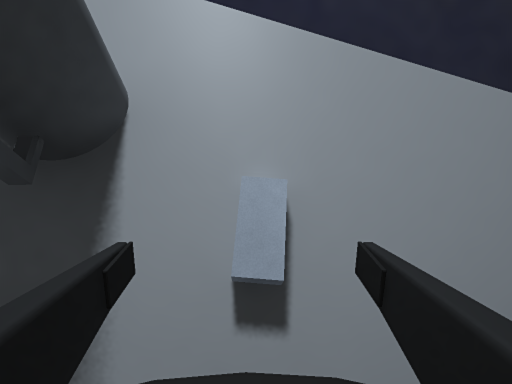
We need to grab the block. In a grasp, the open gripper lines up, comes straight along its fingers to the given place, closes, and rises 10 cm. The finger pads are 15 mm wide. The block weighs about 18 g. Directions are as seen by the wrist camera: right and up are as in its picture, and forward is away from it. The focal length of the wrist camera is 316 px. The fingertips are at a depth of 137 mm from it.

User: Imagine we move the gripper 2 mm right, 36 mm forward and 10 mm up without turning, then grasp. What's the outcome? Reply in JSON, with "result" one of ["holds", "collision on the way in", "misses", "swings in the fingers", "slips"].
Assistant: {"result": "holds"}

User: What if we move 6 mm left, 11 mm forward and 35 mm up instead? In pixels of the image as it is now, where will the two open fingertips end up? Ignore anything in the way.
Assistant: (129, 176) and (335, 177)

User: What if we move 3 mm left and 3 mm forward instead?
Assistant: (130, 256) and (346, 255)
